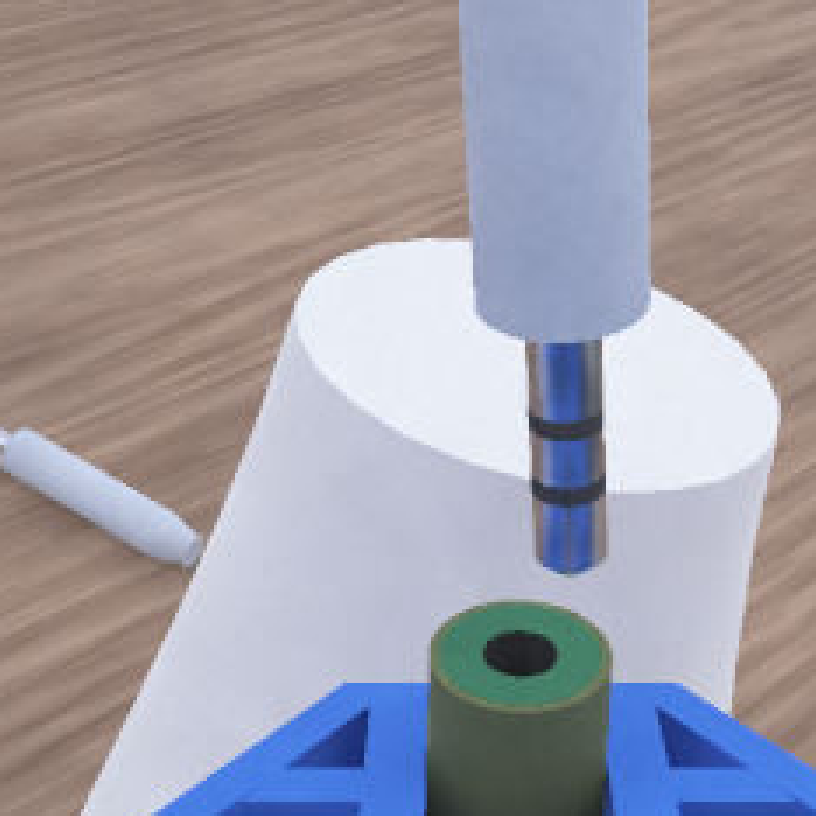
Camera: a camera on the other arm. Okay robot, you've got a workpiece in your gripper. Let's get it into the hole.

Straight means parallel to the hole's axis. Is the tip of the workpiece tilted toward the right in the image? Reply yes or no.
yes

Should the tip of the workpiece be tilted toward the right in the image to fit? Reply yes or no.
no

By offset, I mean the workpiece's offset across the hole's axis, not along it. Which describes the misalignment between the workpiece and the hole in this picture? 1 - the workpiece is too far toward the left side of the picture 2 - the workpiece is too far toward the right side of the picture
2

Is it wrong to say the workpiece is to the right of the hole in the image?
No
